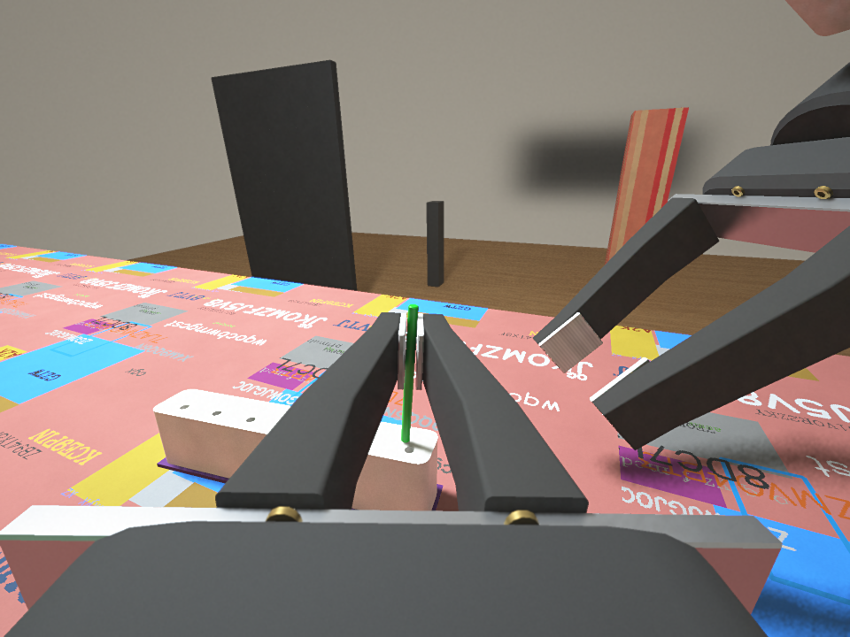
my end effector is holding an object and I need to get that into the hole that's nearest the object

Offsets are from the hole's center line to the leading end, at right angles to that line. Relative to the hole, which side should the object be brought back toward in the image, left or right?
Right

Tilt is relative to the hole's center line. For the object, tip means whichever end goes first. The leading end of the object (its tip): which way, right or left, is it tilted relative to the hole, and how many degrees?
Left, 4°

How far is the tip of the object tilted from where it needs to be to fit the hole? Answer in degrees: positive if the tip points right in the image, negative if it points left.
-4°

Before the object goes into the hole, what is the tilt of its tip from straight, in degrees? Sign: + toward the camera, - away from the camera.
-4°

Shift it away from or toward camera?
Toward

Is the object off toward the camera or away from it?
away

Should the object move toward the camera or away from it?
toward
